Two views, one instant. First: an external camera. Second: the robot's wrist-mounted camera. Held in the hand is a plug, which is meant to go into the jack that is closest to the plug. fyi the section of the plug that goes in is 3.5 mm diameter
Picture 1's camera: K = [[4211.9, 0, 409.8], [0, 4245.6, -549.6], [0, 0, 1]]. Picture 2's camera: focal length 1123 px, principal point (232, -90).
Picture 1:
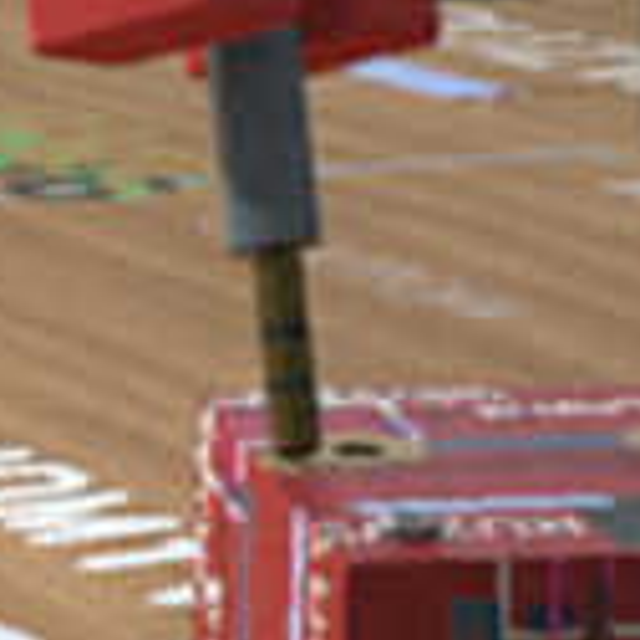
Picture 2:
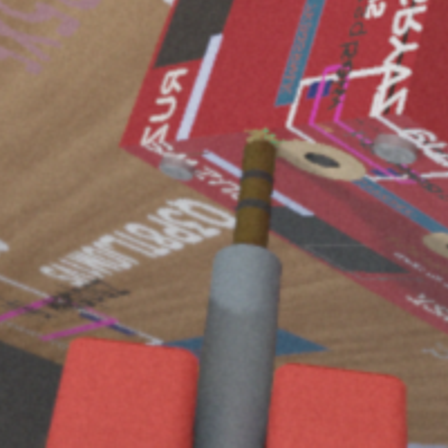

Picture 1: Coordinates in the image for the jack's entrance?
(359, 450)
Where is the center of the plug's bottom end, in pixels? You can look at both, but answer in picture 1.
(299, 458)
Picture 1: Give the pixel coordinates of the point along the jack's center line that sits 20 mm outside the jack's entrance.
(368, 155)
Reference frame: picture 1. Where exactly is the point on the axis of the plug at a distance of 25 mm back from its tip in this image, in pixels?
(257, 88)
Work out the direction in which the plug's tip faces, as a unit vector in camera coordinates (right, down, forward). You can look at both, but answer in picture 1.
[0.12, 0.94, -0.32]
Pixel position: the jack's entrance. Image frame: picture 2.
(321, 160)
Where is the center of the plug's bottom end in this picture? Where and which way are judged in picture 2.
(260, 146)
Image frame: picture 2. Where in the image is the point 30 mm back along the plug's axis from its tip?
(230, 430)
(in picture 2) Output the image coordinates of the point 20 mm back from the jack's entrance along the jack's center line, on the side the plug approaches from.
(268, 352)
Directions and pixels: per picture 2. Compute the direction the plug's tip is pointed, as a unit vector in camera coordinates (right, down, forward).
[0.11, -0.65, 0.75]
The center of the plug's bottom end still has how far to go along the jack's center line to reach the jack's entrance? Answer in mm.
0.6 mm
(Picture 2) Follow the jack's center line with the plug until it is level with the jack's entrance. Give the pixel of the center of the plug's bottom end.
(262, 141)
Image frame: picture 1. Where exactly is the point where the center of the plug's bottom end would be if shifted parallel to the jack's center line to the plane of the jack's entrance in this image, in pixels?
(298, 466)
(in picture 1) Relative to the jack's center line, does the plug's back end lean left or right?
Left
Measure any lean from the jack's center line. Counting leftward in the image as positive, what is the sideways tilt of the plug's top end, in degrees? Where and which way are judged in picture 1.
8°
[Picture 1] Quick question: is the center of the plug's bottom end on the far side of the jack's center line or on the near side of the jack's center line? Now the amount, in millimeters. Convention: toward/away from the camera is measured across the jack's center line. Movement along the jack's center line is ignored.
Near side, 5.2 mm
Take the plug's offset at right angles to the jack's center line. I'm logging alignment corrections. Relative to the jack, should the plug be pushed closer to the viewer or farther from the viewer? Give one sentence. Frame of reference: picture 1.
It should be pushed farther from the viewer.
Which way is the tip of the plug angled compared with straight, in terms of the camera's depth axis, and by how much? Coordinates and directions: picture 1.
Toward the camera, 19°
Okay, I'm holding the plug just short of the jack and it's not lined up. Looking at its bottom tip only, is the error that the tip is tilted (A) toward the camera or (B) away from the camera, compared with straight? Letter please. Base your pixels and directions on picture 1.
A
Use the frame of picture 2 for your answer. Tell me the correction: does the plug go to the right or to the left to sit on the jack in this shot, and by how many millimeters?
To the right, 6.6 millimeters
